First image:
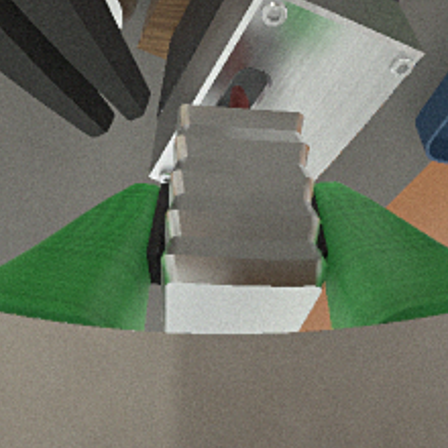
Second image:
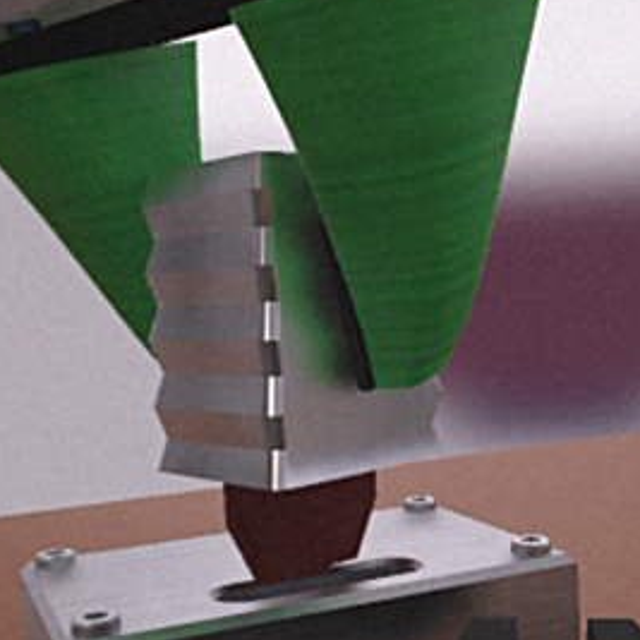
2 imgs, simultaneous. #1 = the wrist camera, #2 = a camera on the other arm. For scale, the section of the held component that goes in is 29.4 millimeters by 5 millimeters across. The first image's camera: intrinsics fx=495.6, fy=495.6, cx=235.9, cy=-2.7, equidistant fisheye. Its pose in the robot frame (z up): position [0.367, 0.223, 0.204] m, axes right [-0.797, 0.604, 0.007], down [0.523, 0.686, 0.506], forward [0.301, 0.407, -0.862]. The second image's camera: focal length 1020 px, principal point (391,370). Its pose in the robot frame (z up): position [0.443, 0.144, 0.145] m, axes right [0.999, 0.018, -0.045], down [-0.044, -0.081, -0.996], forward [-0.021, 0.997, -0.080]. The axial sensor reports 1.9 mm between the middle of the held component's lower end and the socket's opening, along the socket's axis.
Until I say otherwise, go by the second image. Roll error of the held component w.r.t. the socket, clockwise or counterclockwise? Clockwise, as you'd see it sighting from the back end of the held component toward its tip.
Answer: Counterclockwise

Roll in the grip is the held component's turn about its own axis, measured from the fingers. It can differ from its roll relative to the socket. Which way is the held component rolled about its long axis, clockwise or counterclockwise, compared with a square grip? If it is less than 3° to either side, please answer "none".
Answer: Clockwise
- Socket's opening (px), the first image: (232,112)
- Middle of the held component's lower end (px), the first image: (234,112)
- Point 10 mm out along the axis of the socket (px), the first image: (232,137)
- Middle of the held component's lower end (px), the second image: (308,569)
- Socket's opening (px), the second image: (320,578)
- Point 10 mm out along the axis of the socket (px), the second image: (316,516)
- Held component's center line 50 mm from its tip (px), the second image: (291,248)
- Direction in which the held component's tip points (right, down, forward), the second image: [0.05, 1.00, 0.08]
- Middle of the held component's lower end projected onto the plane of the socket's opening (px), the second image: (309,580)
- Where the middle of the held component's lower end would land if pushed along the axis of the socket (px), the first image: (234,107)

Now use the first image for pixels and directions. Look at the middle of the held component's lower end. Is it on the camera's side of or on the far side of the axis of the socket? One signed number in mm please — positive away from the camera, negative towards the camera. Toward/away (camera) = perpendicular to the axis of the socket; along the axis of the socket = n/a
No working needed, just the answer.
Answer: -2

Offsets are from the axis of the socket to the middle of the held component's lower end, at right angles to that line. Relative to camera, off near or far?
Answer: Near
